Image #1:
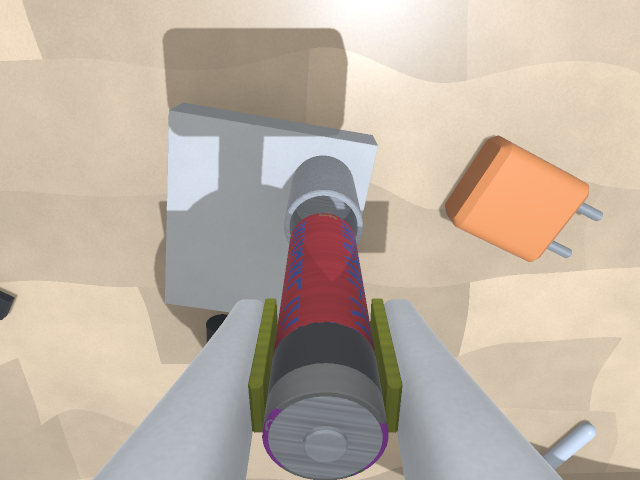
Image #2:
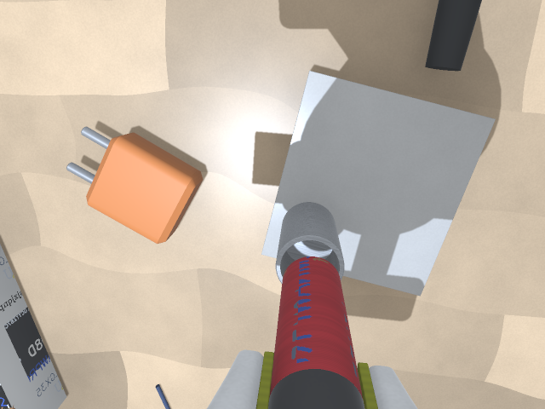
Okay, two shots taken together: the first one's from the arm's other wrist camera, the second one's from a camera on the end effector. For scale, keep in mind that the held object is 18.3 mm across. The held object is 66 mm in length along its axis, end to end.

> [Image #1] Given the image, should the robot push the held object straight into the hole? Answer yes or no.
Yes. It's lined up and straight, so slide it straight in.
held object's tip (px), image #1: (322, 243)
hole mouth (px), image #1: (323, 228)
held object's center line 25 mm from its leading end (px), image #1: (323, 291)
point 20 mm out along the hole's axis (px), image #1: (324, 259)
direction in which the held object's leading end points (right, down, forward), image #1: [0.00, -0.43, 0.90]
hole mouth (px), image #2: (309, 267)
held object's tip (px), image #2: (311, 282)
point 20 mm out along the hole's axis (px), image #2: (310, 298)
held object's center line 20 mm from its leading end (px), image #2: (312, 319)
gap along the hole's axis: 10 mm
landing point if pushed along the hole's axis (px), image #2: (310, 267)
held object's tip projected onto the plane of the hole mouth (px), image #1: (322, 228)
